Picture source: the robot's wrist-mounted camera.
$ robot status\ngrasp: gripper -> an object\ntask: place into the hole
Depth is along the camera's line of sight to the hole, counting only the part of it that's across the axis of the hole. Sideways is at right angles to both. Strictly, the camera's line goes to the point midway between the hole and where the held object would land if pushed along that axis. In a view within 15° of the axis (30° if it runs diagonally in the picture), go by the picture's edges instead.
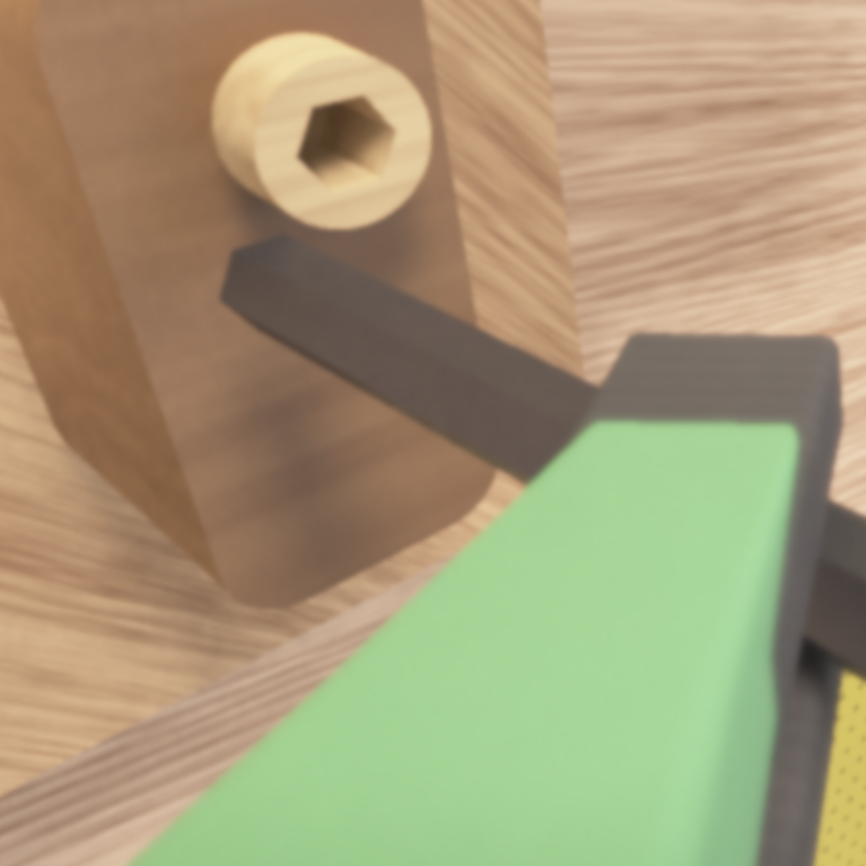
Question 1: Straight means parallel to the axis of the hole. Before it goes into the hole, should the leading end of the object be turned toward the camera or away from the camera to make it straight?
toward
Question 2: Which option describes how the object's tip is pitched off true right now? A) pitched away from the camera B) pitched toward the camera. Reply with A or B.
A
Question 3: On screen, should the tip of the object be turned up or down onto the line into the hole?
up
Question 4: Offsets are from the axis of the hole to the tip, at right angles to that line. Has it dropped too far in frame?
Yes
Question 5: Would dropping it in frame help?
No
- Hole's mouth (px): (347, 143)
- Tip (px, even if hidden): (268, 281)
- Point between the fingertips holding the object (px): (748, 482)
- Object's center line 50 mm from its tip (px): (635, 476)
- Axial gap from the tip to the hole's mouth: 0.4 mm
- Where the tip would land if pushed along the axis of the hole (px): (266, 279)
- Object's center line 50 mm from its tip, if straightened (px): (641, 528)
